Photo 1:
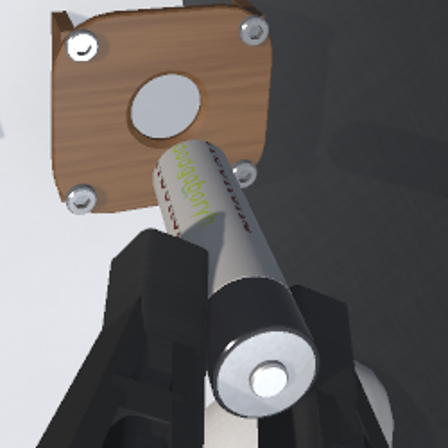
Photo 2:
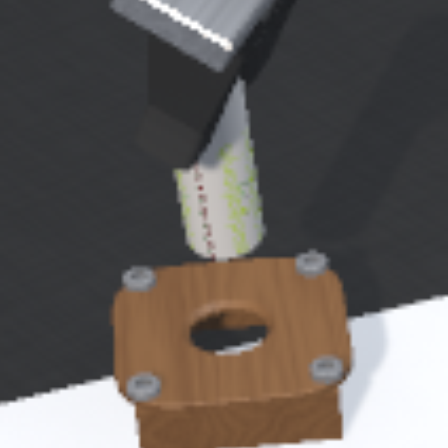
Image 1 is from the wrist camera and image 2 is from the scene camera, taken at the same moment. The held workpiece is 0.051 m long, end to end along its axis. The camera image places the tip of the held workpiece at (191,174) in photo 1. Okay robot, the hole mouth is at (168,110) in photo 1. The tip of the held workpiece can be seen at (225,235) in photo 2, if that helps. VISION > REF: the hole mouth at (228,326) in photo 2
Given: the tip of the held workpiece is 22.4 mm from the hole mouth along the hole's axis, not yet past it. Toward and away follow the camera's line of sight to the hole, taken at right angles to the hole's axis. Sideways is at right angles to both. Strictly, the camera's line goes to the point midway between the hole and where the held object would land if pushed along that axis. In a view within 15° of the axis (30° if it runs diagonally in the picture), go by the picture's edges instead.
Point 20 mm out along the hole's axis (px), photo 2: (218,239)
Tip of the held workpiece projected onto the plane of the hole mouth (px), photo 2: (236,333)
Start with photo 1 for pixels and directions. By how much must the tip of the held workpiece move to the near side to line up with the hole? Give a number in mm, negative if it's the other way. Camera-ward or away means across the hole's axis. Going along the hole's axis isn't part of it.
0
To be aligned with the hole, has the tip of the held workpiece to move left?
No
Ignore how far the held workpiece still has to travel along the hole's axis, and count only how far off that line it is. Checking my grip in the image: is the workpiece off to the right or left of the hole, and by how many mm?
Left, 3 mm
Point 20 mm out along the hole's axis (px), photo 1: (199,159)
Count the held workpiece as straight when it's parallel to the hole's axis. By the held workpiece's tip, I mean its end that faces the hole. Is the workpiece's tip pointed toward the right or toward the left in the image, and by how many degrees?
Toward the right, 5°
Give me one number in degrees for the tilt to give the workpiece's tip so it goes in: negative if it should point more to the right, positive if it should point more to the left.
+5°
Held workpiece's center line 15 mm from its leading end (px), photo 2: (215,172)
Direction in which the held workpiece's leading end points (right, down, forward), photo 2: [0.02, 0.67, 0.74]
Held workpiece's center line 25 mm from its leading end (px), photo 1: (222,255)
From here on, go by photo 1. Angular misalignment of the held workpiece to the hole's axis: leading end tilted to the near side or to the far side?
Far side
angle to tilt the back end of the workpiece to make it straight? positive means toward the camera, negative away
-6°
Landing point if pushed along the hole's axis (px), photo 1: (157,117)
